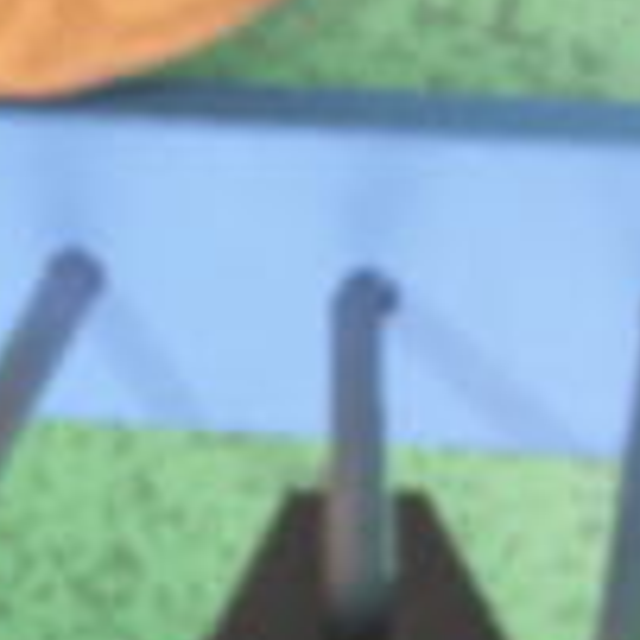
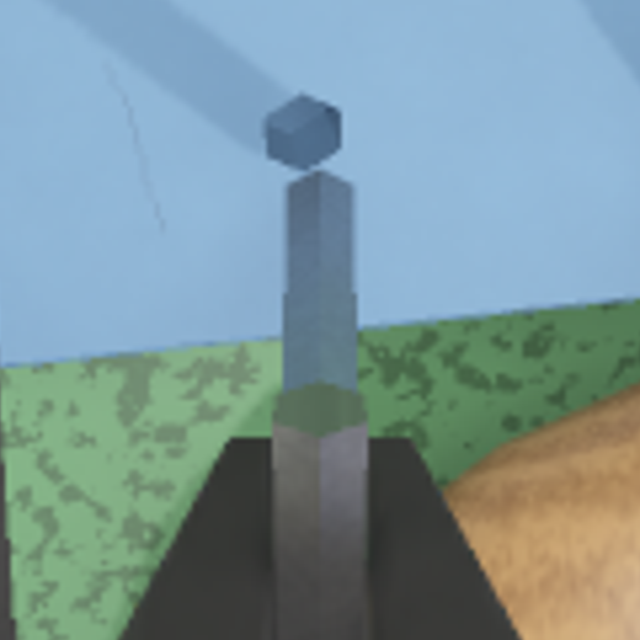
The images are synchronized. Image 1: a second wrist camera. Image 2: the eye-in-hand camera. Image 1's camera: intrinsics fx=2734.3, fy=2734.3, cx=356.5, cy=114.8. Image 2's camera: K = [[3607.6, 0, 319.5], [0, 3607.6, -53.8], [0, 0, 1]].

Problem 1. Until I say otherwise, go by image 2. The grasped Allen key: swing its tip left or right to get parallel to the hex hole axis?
Left
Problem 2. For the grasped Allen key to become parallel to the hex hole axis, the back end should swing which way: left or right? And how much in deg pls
10 deg right
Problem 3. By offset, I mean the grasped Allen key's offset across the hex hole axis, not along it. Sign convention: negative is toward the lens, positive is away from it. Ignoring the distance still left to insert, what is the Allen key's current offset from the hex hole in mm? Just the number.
1.6
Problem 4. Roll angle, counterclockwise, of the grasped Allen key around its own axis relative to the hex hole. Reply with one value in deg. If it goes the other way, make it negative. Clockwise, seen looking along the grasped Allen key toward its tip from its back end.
-1
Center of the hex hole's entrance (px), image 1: (369, 293)
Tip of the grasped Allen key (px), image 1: (357, 303)
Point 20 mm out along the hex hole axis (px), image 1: (315, 448)
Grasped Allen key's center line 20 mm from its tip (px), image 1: (357, 460)
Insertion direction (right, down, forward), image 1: [0.17, -0.42, 0.89]
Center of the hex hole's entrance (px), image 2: (303, 133)
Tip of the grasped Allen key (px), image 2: (320, 200)
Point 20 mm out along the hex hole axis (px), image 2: (375, 317)
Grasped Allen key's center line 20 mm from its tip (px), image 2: (320, 407)
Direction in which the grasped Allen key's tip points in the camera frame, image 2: [0.00, -0.41, 0.91]
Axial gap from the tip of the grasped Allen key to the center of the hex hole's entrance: 0.0044 m
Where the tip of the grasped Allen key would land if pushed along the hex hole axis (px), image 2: (305, 162)
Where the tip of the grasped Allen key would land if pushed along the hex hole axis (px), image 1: (368, 272)
